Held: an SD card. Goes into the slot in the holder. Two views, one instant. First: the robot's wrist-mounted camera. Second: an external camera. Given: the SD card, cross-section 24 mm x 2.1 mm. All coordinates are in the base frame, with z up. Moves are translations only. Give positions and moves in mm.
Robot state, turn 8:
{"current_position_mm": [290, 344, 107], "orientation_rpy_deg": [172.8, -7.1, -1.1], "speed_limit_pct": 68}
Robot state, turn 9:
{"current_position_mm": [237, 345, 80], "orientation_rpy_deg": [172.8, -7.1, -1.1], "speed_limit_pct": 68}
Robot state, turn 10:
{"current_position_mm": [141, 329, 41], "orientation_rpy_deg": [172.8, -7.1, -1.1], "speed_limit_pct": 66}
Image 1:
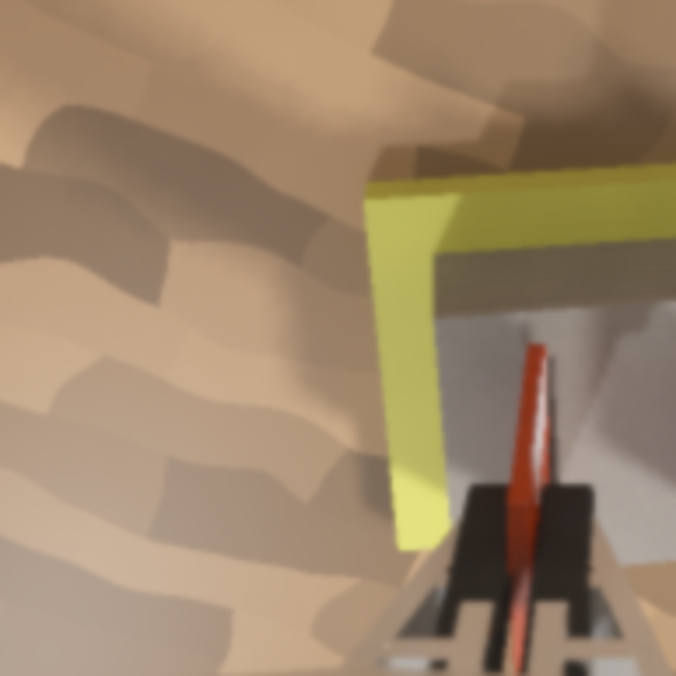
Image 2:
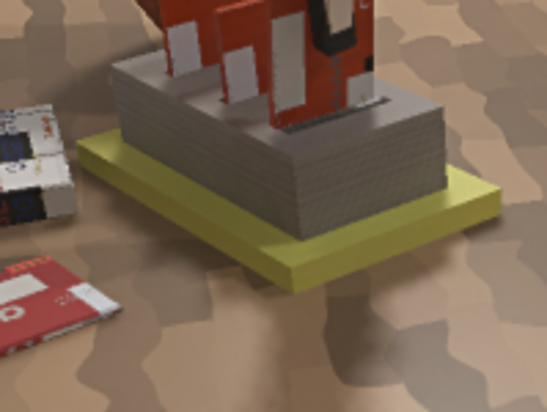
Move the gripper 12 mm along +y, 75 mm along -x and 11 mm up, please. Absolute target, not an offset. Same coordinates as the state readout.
[66, 341, 52]
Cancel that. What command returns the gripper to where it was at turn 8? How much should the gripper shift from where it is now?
[149, 15, 66]
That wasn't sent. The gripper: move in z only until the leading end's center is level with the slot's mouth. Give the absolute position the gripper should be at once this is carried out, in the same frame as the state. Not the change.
[141, 329, 40]
